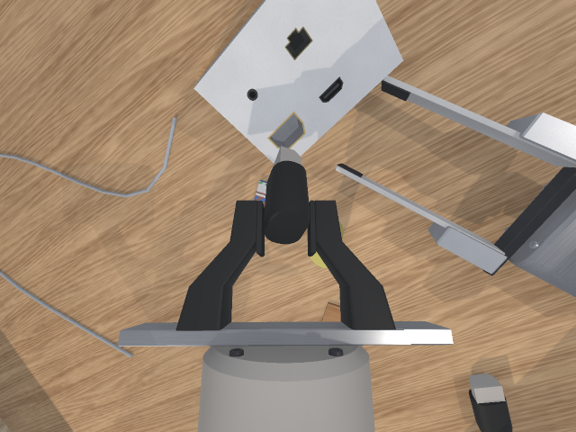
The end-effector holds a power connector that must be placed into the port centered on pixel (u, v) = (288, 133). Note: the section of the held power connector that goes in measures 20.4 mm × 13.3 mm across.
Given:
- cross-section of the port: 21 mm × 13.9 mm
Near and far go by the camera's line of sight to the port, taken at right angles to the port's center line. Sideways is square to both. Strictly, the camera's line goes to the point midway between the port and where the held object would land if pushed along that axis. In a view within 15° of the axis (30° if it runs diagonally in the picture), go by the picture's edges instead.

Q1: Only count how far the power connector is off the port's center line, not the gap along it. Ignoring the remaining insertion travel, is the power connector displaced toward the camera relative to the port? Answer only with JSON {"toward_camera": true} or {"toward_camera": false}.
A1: {"toward_camera": false}
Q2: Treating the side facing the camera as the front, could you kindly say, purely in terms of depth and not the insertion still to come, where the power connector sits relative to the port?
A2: Behind it
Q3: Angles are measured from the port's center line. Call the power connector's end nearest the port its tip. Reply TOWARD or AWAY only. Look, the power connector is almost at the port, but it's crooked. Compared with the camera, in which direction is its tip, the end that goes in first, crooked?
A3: TOWARD
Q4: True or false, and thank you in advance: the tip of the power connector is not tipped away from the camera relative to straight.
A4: True
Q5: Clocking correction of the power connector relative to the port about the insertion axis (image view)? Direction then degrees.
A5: CW 29.5 deg
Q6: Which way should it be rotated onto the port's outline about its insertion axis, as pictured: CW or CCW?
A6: CW
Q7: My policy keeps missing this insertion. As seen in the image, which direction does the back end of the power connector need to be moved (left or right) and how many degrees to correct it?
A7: Right, 14.6 degrees
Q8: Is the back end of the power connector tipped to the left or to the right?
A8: left
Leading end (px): (286, 163)
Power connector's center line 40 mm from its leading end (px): (286, 213)
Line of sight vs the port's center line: 20.6°
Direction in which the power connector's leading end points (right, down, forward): [-0.01, -0.73, 0.68]
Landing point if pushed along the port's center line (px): (279, 149)
